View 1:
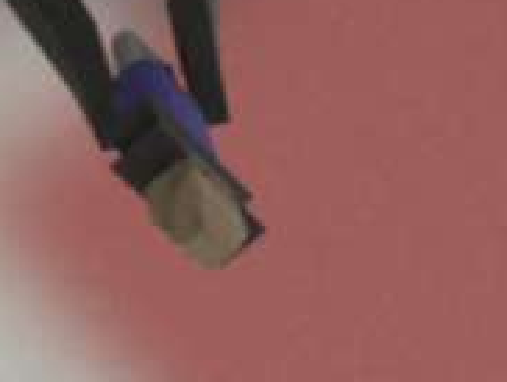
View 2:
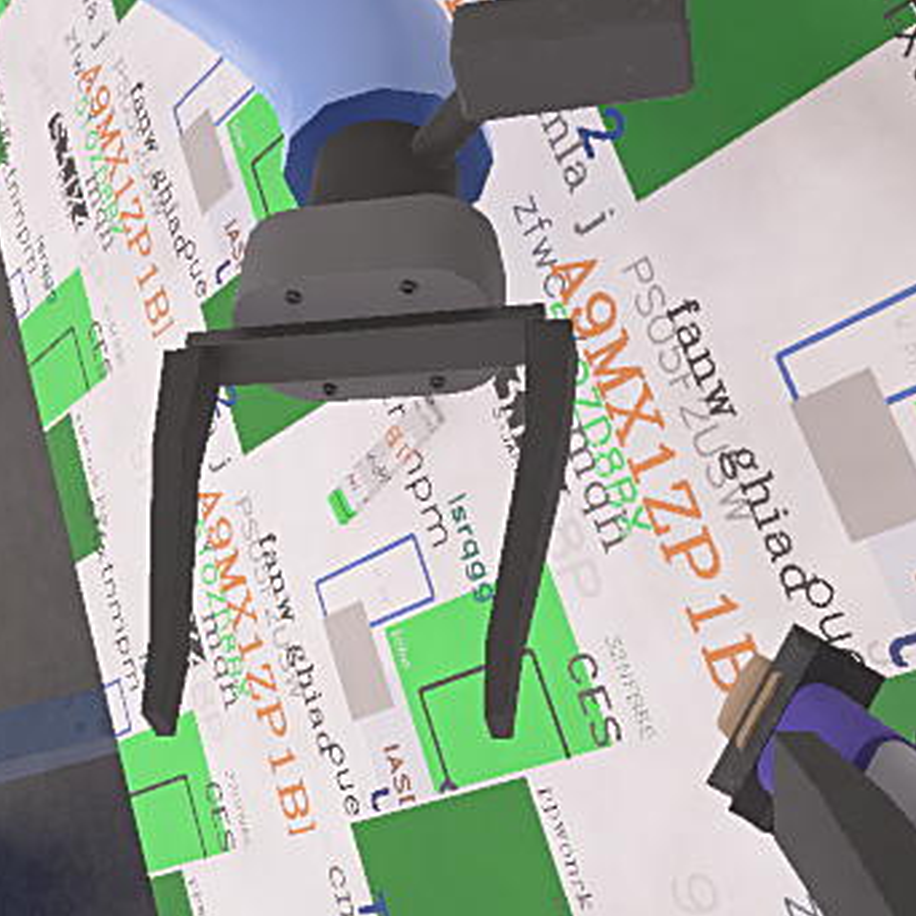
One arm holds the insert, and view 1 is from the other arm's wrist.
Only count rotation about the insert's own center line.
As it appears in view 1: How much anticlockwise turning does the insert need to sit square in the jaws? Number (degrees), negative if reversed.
-29.6
